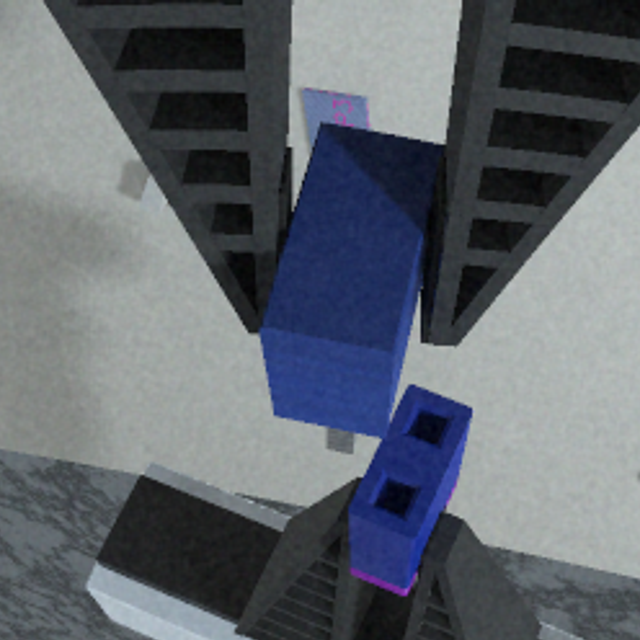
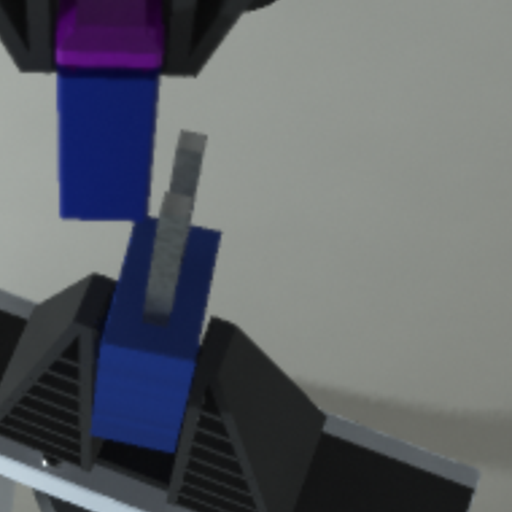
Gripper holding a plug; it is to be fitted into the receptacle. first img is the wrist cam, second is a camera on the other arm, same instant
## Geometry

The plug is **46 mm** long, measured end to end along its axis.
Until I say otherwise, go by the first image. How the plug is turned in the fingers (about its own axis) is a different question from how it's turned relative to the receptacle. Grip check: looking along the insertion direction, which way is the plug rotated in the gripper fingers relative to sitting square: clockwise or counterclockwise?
Clockwise
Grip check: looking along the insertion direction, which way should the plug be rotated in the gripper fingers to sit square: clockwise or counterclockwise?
Counterclockwise
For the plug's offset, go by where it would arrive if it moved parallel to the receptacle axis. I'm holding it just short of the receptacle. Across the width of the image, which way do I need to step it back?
To the right.
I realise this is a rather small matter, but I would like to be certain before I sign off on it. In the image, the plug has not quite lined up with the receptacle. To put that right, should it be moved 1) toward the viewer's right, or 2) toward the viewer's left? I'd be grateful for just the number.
1
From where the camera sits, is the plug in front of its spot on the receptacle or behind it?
behind
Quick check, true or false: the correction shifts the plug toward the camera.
True
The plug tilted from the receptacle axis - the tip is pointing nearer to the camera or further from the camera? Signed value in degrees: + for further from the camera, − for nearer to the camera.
6
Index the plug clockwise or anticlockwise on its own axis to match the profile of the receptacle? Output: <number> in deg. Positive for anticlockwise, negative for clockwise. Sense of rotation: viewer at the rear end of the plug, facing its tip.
-11
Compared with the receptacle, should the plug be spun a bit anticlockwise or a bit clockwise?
clockwise
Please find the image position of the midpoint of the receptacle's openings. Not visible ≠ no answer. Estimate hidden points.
(412,458)
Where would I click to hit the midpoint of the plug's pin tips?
(352,399)
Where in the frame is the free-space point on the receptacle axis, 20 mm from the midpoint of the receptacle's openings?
(420,391)
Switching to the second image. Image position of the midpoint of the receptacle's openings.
(105,148)
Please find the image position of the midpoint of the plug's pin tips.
(184,171)
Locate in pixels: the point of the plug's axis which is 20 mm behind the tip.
(166,273)
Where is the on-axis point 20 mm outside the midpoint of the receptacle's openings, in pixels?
(102,246)
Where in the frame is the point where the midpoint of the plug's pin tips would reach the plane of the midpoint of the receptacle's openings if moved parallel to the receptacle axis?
(188,137)
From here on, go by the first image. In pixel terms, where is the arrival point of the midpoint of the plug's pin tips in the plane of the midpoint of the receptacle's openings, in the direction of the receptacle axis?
(352,420)
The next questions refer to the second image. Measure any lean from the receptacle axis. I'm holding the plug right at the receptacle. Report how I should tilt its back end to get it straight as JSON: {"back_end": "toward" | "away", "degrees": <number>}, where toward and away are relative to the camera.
{"back_end": "away", "degrees": 6}
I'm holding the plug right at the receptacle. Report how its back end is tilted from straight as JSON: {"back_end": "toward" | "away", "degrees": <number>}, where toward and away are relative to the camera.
{"back_end": "toward", "degrees": 6}
